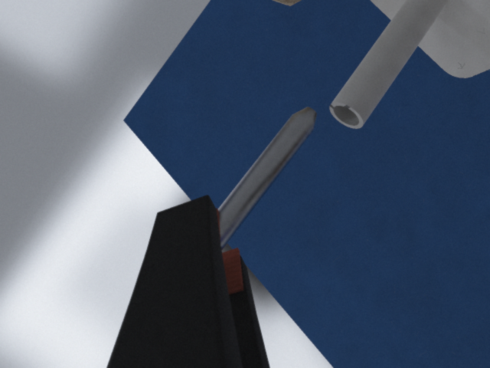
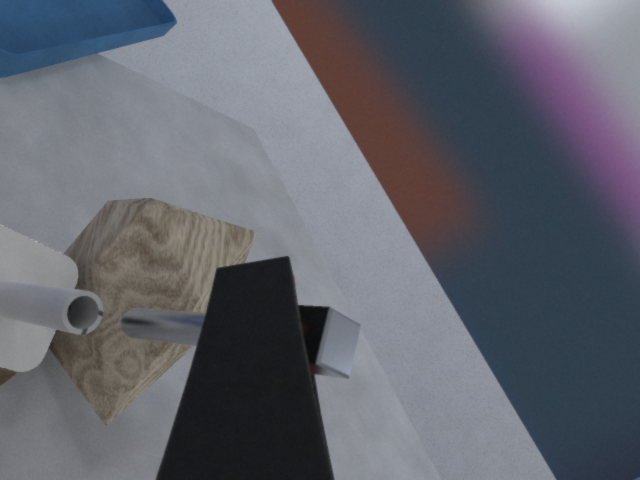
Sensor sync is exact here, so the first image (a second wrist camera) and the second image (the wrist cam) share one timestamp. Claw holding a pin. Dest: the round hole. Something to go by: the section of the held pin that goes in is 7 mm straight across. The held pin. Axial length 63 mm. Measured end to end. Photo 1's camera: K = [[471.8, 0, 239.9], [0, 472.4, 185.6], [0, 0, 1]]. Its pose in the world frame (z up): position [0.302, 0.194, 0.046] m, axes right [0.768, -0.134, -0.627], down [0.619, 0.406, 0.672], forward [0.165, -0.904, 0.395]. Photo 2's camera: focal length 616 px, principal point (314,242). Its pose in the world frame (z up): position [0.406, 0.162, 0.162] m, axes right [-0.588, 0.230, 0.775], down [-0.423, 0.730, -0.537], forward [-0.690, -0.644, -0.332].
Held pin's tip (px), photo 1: (311,111)
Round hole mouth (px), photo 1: (346,115)
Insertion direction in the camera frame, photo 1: [0.58, -0.78, 0.24]
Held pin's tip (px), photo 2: (124,321)
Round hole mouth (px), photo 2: (83,312)
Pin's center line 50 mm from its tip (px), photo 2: (284,337)
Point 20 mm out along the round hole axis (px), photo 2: (131,321)
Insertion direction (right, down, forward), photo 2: [-0.76, -0.02, 0.65]
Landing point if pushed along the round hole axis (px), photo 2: (113,319)
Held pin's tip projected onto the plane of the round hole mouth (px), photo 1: (321,97)

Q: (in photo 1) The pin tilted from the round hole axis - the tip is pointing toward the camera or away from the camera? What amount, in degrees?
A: Toward, 3°

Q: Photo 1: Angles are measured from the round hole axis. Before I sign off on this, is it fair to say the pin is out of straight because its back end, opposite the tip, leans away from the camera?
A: Yes

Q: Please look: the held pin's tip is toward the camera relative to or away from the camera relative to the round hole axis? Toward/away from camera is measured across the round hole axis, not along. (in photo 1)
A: Toward

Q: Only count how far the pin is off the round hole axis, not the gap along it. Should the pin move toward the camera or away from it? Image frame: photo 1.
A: away

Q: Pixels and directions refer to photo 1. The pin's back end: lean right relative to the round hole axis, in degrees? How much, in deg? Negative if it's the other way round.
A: -2

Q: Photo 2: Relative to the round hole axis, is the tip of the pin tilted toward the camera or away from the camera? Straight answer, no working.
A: Toward

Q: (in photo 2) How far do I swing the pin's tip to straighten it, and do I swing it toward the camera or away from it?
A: 2°, away from the camera
